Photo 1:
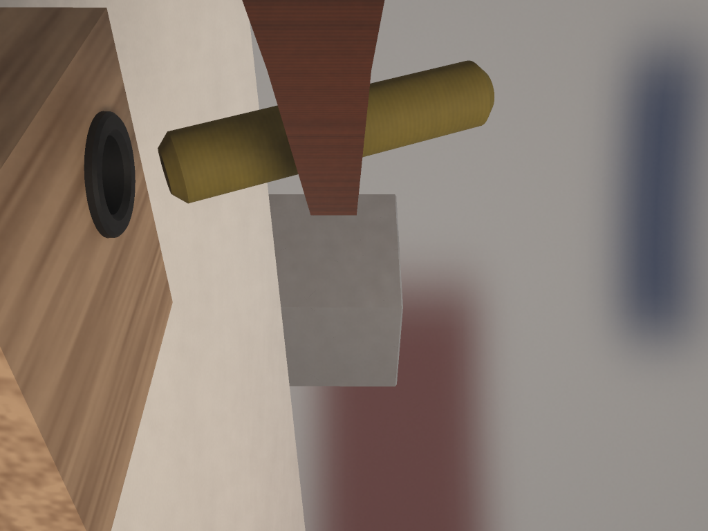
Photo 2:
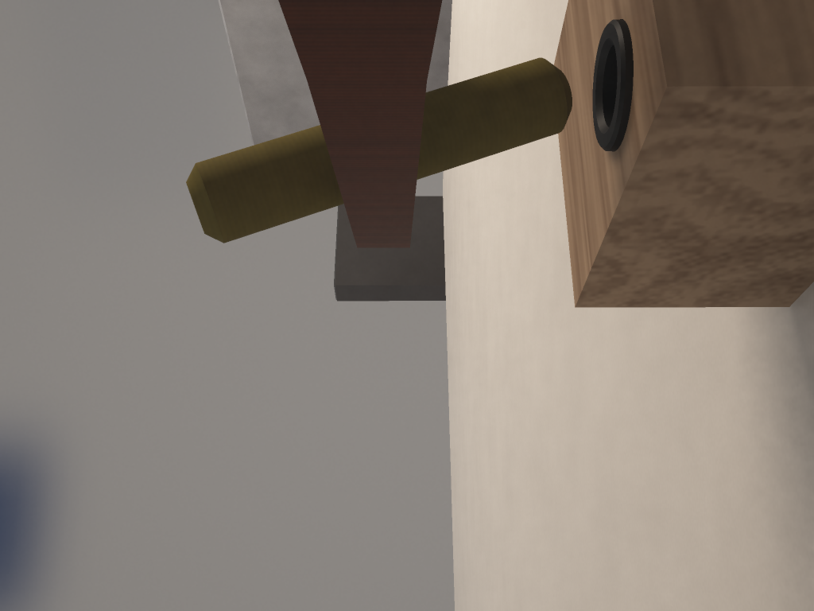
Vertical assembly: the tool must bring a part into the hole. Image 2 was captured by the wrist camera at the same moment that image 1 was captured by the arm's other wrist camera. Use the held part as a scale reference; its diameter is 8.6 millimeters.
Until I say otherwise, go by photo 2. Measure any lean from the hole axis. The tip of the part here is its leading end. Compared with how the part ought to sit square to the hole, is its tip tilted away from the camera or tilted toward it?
Away from the camera
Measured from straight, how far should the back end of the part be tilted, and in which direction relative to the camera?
17°, away from the camera
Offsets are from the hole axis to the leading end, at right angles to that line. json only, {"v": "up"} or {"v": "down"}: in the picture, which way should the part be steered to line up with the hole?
{"v": "up"}
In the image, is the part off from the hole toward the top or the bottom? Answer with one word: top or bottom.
bottom
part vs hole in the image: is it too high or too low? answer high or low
low
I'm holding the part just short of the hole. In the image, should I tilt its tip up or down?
Down
